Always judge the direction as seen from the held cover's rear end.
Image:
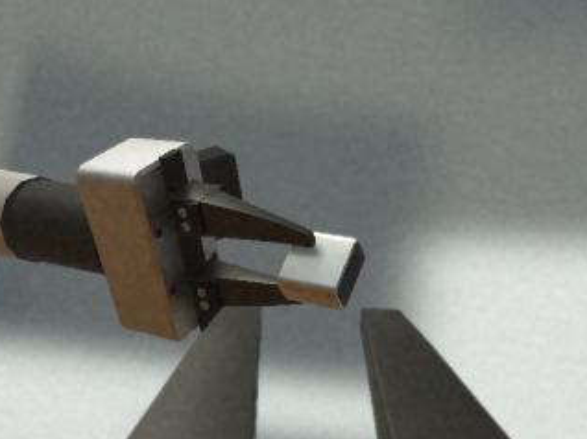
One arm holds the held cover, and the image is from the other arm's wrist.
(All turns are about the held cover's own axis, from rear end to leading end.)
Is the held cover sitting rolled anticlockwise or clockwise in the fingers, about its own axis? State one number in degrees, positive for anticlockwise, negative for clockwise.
-28.3
